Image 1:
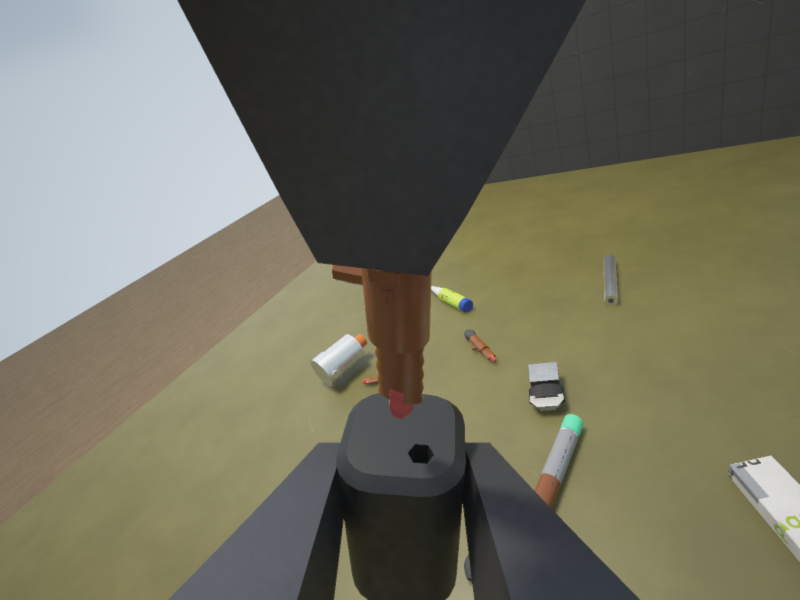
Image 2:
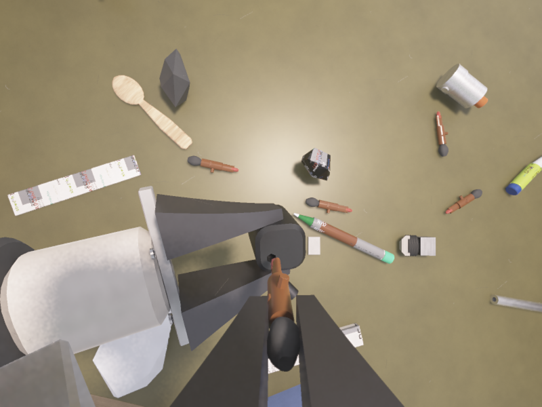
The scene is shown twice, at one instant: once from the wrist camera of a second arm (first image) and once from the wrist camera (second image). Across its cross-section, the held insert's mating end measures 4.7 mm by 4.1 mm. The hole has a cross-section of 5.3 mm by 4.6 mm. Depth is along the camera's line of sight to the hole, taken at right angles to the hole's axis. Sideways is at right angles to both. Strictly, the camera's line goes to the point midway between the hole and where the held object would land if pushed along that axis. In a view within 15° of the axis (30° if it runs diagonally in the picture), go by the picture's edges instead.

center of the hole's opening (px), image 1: [420, 453]
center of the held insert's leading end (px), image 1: [401, 414]
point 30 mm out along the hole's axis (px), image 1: [421, 327]
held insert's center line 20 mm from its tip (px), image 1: [398, 336]
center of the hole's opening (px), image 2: [271, 258]
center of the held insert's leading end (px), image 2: [275, 260]
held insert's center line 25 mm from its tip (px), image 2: [278, 288]
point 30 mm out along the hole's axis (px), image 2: [284, 288]
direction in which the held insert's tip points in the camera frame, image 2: [-0.04, -0.26, 0.96]
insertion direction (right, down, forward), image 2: [-0.19, -0.24, 0.95]
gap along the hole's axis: 0.0102 m
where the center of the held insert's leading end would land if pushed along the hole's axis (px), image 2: [271, 251]
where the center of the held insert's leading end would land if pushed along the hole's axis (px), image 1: [402, 451]
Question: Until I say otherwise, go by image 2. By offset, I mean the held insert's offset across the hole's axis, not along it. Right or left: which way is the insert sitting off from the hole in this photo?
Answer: right
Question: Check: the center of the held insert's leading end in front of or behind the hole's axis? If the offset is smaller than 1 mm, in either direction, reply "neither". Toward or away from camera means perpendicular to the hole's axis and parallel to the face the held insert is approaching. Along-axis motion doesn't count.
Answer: in front
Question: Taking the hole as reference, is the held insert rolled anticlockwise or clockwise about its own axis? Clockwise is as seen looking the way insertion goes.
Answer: clockwise
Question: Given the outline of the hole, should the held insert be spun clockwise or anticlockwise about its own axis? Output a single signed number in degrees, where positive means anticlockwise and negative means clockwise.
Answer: 14
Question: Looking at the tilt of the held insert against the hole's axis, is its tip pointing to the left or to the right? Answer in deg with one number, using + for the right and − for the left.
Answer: 8
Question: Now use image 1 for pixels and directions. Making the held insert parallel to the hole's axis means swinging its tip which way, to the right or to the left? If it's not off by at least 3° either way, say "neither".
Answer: neither
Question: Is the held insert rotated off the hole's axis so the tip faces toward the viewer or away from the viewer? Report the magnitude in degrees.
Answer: away, 9°
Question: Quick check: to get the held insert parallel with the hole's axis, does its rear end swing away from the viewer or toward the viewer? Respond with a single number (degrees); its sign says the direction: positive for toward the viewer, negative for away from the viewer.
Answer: -9
